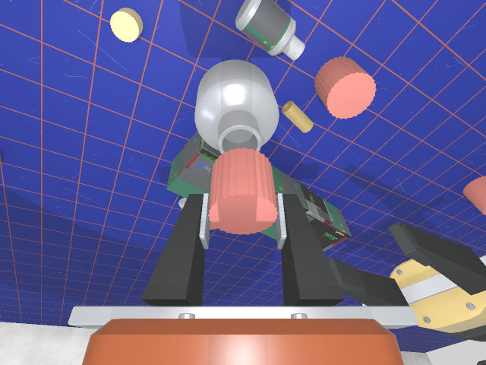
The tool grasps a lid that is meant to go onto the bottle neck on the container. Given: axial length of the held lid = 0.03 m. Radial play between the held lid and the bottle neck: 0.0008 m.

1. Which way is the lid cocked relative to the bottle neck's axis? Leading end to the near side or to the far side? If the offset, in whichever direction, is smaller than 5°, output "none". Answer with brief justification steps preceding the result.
Leading end at (242, 170)
20 mm back along its center line: (242, 199)
If it were straight, that would be at (245, 197)
The difference has a component of 1.6 px to the far side
At about 1.38 px/mm, that's 1.6 / 1.38 = 1.2 mm
Its back end leans asin(1.2 / 20) = 3° that way, so its leading end points to the near side
Final answer: none
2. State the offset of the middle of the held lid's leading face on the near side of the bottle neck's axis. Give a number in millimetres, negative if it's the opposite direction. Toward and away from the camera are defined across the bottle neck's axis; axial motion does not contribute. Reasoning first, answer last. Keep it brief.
Leading end at (242, 170), bottle neck at (240, 144)
Gap along the axis ≈ 20.7 mm
Pushed straight on, it lands at (239, 148)
Its miss has a component of 3.3 px to the far side
Scale that way ≈ 1.37 px/mm
Offset = 3.3 / 1.37 = 2.4 mm
Final answer: -2.4
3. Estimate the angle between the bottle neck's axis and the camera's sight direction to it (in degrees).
35
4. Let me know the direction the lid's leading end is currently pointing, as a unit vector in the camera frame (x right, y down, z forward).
[-0.02, -0.74, 0.68]
